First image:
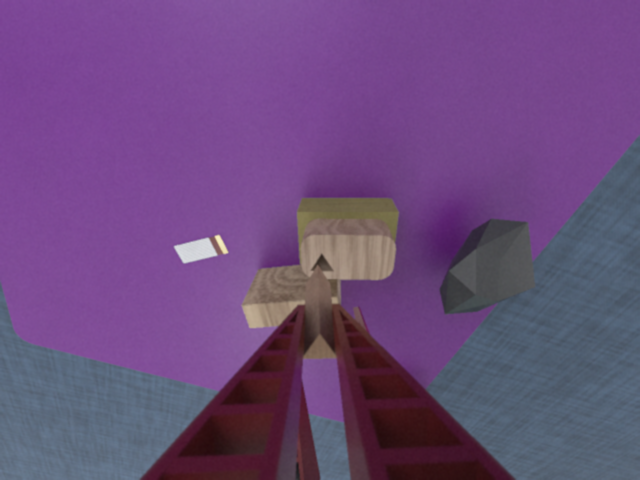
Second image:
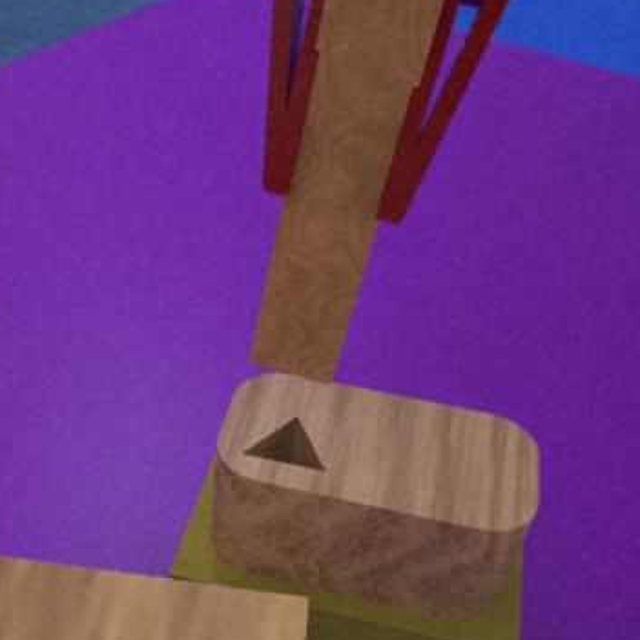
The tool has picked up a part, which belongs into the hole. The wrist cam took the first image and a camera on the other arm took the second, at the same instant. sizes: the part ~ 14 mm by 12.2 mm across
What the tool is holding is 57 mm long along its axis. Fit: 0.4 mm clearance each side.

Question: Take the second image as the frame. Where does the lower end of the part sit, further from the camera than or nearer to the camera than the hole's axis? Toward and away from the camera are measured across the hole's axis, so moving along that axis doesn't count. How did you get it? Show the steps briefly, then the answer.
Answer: The second image: leading end at (294, 362), hole at (288, 446)
The first image: leading end at (317, 277), hole at (322, 265)
Let g be the gap along the axis, d the offset away from the second image's camera, and s the offset to the right in the second image
s ≈ -1.2 mm
In the second image it looks 14.1 mm out along the axis: 0.75 g + 0.66 d = 14.1
In the first image it looks 7.1 mm out along the axis: 0.53 g - 0.83 d - 0.17 s = 7.1
Solving: g = 16.7 mm, d = 2.4 mm
Answer: further
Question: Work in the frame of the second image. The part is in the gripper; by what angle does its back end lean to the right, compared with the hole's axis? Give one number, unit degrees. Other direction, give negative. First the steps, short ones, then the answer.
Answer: Leading end at (294, 362)
50 mm back along its center line: (378, 29)
If it were straight, that would be at (343, 33)
The difference has a component of 34.9 px to the right
At about 7.94 px/mm, that's 34.9 / 7.94 = 4.4 mm
Its back end leans asin(4.4 / 50) = 5° that way, so its leading end points to the left
Answer: 5
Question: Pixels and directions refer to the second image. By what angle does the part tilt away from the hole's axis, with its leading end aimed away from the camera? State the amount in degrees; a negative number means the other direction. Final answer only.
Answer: -5
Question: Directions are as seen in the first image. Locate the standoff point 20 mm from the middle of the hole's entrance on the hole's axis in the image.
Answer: (320, 284)
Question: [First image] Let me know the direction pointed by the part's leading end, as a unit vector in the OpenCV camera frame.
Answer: [-0.03, -0.39, 0.92]
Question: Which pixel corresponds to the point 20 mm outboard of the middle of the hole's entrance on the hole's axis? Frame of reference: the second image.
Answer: (302, 355)
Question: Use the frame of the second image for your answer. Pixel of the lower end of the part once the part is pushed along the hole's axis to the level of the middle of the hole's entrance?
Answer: (283, 436)
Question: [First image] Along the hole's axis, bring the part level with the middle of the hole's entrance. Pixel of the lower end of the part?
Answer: (319, 262)
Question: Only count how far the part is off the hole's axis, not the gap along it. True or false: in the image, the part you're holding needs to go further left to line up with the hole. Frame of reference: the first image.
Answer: False
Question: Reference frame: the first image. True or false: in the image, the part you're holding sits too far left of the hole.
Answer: True
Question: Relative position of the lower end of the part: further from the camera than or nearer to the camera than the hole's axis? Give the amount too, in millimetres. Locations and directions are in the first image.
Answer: nearer, 2.1 mm
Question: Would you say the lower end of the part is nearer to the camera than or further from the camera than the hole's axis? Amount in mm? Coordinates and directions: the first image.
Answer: nearer, 2.1 mm
